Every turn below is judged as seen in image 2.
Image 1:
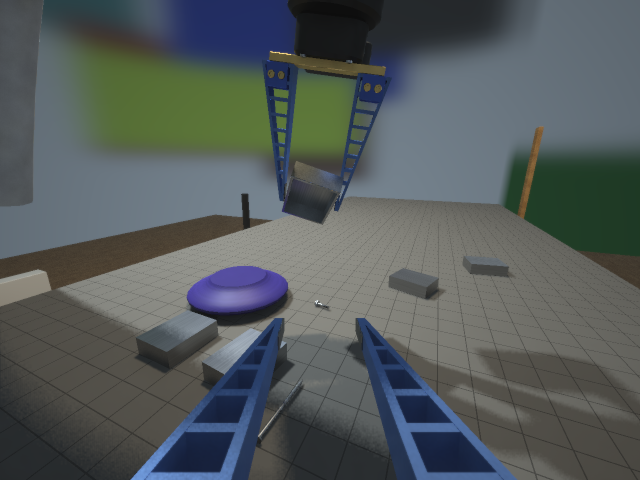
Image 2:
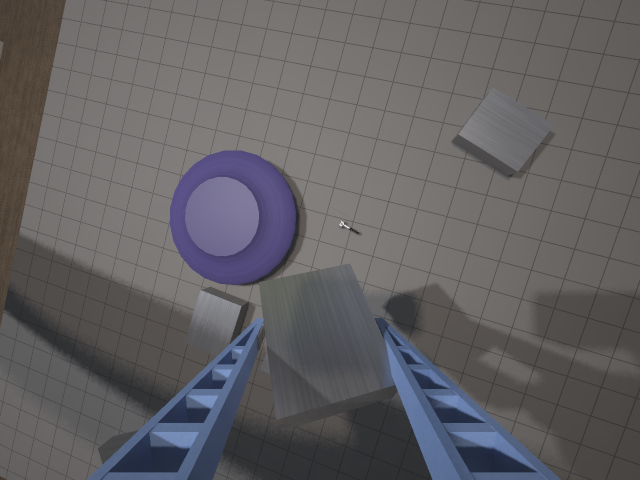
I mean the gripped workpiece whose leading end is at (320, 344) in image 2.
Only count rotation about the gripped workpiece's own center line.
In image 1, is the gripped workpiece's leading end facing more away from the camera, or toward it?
Toward
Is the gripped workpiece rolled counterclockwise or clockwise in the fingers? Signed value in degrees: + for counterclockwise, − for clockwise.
14
